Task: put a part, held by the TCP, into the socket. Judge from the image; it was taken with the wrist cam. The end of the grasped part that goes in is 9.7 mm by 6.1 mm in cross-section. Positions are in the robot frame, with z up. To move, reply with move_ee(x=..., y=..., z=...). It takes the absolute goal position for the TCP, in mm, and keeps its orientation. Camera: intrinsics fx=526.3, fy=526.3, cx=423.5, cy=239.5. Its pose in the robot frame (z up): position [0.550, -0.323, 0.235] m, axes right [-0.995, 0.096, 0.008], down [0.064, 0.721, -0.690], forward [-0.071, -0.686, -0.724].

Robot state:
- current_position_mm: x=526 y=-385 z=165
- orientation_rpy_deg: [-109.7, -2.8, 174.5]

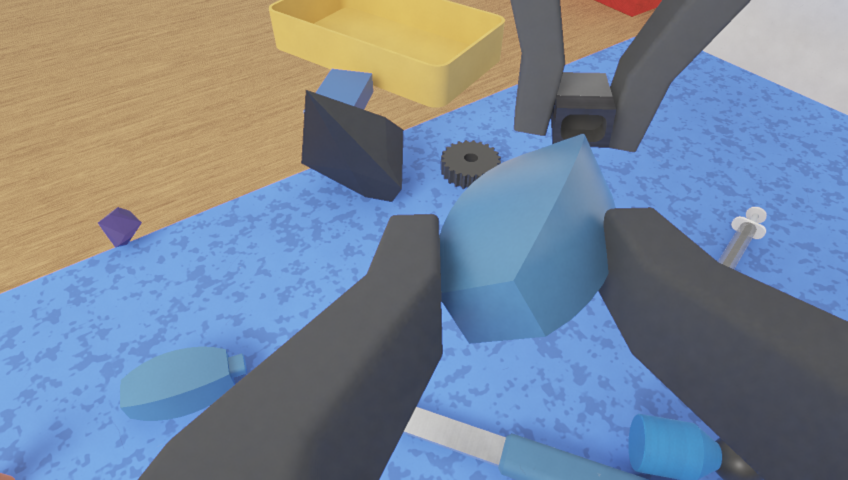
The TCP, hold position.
move_ee(x=526, y=-385, z=165)
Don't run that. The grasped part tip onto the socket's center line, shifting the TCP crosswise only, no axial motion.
move_ee(x=521, y=-383, z=163)
